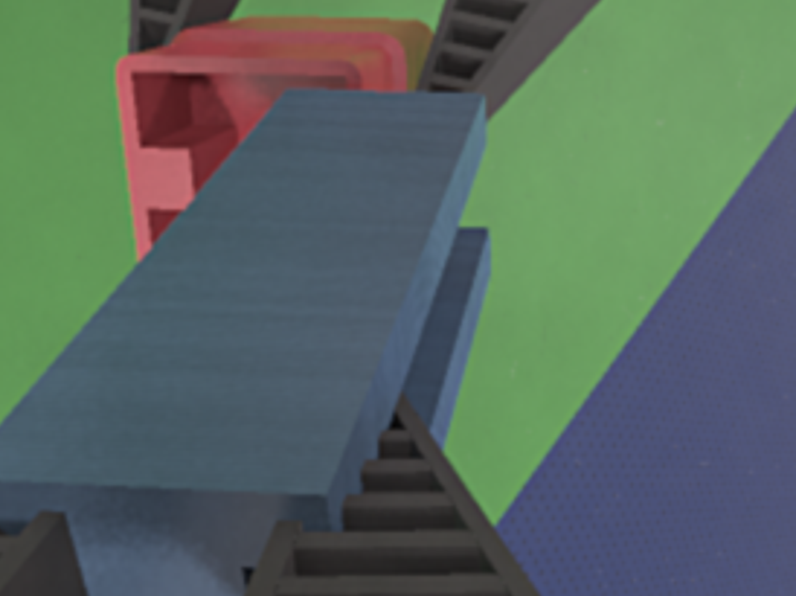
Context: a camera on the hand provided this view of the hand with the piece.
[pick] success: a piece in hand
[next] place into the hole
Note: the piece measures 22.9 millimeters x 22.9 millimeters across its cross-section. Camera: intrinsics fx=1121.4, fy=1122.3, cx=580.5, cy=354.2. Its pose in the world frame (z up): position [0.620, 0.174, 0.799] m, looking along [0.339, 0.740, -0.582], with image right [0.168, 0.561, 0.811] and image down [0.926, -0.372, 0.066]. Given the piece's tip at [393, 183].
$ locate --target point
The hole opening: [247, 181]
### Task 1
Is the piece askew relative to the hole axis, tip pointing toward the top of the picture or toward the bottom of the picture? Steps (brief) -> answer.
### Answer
Tip at [393, 183]
50 mm back along its center line: [271, 426]
If it were straight, that would be at [275, 315]
The difference has a component of 117.0 px toward the bottom of the picture
At about 11.68 px/mm, that's 117.0 / 11.68 = 10.0 mm
Its rear end leans asin(10.0 / 50) = 12° that way, so its tip points toward the top of the picture
So: Up
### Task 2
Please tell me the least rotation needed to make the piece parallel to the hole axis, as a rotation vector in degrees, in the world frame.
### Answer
[-4, -6, -9]
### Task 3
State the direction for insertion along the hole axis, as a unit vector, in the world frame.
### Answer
[0.00, 0.84, -0.55]
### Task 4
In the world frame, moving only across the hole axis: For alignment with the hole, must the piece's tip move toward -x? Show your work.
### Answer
Move to the right ≈ -19.0 mm, along [0.17, 0.54, 0.83]
Move toward the bottom of the picture ≈ 0.6 mm, along [0.99, -0.09, -0.14]
x: -19.0 × 0.17 + 0.6 × 0.99 = -2.6 mm
So: Yes
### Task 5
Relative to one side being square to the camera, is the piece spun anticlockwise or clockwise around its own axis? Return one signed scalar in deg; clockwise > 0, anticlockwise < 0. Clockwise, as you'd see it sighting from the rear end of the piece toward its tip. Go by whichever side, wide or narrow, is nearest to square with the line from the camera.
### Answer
-28
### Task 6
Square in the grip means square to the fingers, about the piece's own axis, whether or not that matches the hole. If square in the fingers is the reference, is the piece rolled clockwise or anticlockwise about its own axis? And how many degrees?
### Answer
Anticlockwise, 1°
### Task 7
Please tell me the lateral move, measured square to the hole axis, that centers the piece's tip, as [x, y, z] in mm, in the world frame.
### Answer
[-2.6, -10.3, -15.8]
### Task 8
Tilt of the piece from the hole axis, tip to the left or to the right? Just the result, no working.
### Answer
Right
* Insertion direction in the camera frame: [0.03, -0.35, 0.94]
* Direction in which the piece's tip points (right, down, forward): [0.06, -0.53, 0.85]
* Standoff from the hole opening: 4.0 mm
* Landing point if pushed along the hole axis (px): [399, 177]
